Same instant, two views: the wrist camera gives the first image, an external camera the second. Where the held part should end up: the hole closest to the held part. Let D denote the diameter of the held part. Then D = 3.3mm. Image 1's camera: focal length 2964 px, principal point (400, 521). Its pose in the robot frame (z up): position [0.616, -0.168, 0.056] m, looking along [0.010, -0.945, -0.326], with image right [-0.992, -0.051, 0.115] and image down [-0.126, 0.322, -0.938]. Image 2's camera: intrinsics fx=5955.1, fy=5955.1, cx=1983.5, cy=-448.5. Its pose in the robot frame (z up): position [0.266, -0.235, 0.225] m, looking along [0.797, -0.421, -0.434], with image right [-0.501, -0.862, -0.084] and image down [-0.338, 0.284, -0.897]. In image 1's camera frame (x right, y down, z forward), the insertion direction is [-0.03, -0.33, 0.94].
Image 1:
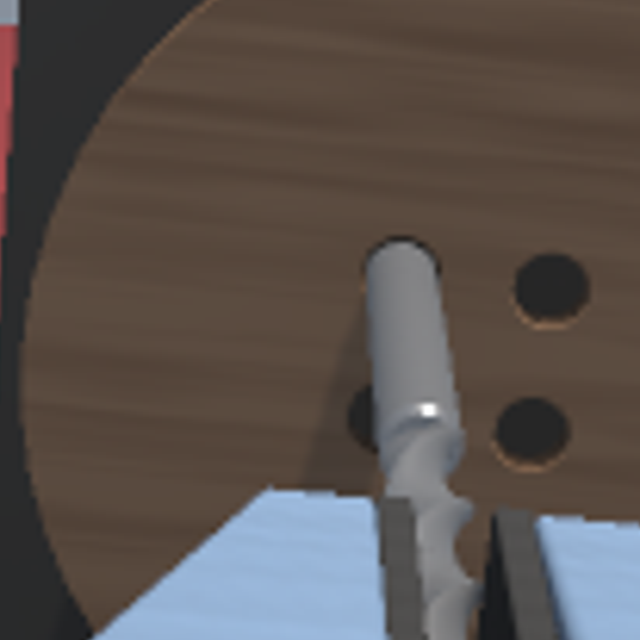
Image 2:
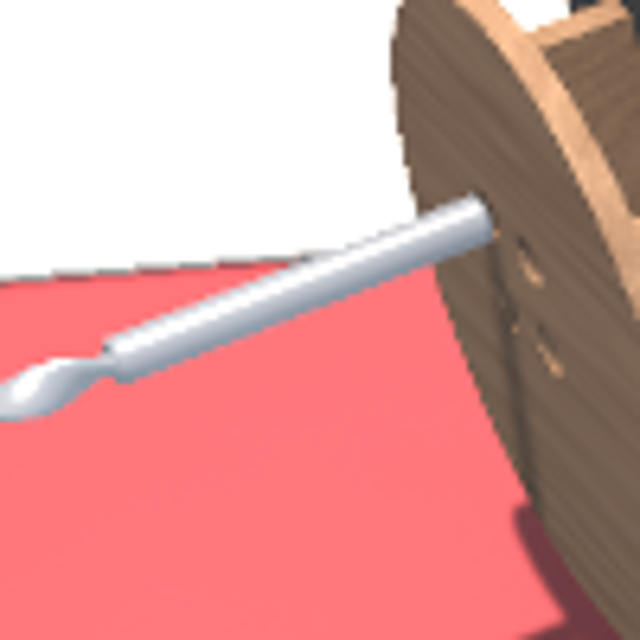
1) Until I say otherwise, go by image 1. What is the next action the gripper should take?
It's lined up and straight, so push it straight in.
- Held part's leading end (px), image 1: (400, 275)
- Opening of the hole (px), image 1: (401, 275)
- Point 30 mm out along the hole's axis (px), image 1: (425, 478)
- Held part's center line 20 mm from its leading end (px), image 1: (415, 402)
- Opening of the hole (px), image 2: (487, 216)
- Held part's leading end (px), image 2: (485, 217)
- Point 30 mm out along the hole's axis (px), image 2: (50, 386)
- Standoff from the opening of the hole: 0.02 cm
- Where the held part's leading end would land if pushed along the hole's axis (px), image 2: (487, 216)
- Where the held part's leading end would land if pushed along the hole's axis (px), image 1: (400, 274)
